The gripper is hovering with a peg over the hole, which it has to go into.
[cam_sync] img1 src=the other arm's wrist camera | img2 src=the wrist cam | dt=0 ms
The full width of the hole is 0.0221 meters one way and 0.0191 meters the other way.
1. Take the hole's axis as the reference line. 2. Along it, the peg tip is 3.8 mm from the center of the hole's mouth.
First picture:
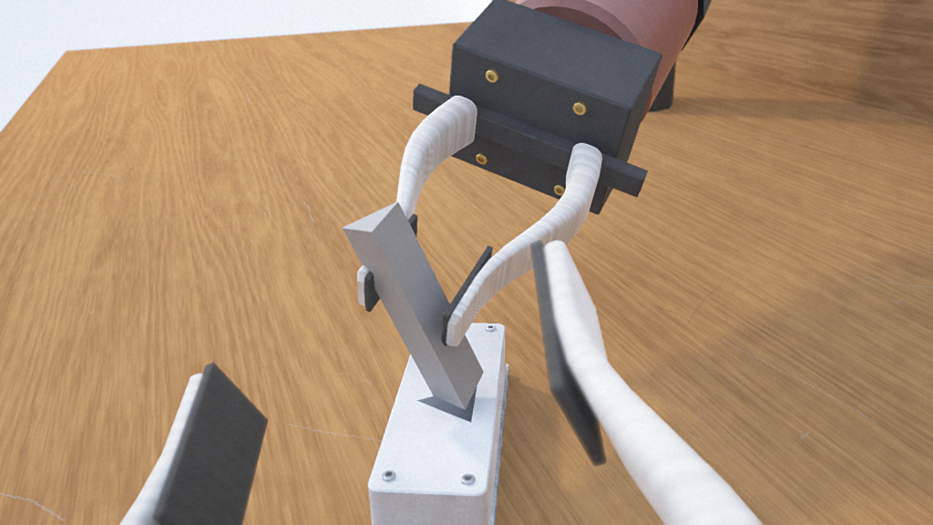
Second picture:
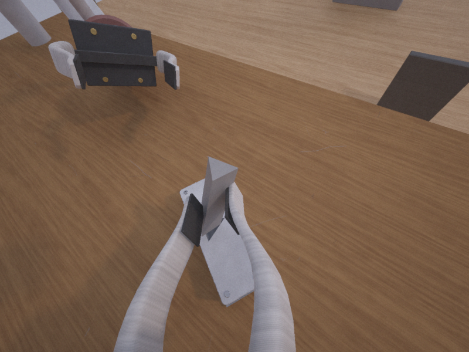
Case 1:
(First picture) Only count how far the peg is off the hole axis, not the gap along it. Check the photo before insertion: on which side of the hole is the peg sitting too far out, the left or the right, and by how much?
The right, 2 mm

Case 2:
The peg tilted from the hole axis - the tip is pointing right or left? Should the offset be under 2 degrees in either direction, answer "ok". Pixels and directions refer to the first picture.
Right

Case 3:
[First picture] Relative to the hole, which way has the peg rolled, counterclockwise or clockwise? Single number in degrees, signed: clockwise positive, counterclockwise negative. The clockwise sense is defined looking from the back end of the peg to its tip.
+15

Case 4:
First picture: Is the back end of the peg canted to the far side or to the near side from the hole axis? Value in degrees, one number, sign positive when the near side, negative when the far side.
0
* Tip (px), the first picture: (460,392)
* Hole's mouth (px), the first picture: (454,401)
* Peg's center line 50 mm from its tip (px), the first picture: (393,263)
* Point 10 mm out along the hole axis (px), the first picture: (453,375)
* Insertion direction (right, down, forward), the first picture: [0.03, 0.92, 0.40]
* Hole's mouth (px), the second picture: (210,225)
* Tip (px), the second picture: (207,225)
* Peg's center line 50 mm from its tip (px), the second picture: (216,185)
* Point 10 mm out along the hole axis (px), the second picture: (207,221)
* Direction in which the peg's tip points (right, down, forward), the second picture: [-0.21, 0.67, 0.71]
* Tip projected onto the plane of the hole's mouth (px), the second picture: (208,226)
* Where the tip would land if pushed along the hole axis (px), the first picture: (460,402)
